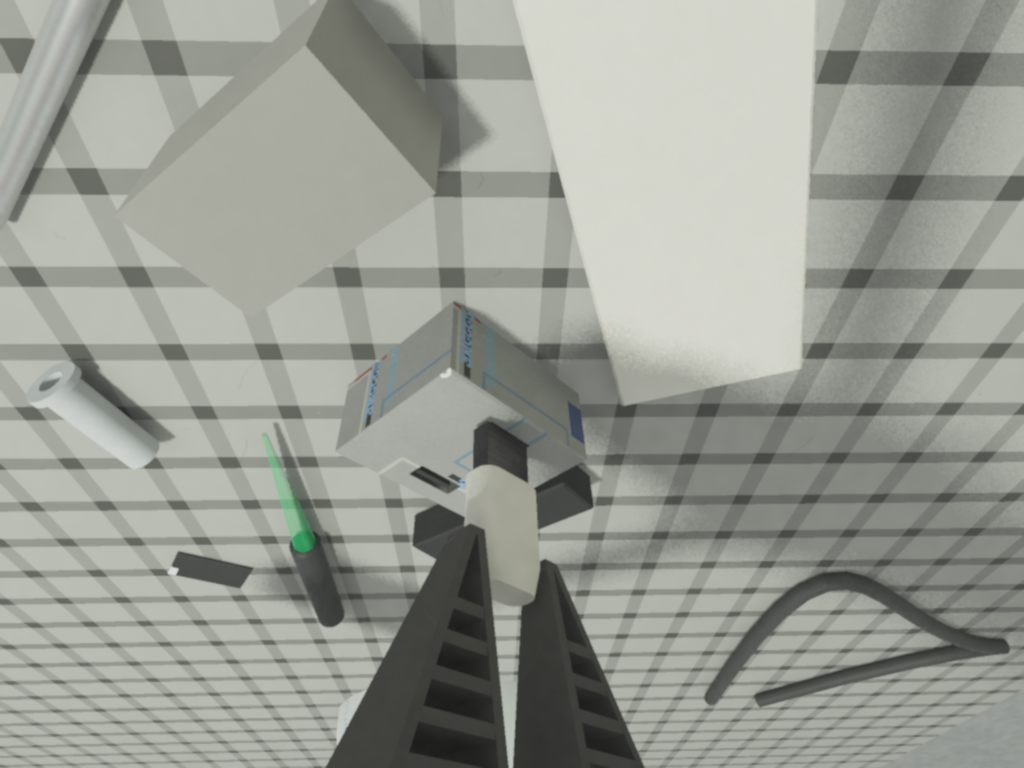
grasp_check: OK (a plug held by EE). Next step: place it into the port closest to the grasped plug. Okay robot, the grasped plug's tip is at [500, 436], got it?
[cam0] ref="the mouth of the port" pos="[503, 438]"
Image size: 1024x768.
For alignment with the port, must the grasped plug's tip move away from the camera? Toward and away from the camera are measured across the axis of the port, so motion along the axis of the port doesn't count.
Yes
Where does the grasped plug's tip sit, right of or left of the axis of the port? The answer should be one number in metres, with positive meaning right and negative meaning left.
-0.0006
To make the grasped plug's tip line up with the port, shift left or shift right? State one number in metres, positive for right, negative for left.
0.0006
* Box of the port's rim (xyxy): [475, 421, 530, 455]
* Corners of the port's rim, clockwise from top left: [475, 431], [491, 421], [530, 445], [514, 455]
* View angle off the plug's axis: 52 degrees
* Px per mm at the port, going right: 4.6
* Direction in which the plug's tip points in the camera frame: [-0.03, -0.73, 0.68]
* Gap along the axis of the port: 0.0013 m
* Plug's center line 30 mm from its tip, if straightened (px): [502, 565]
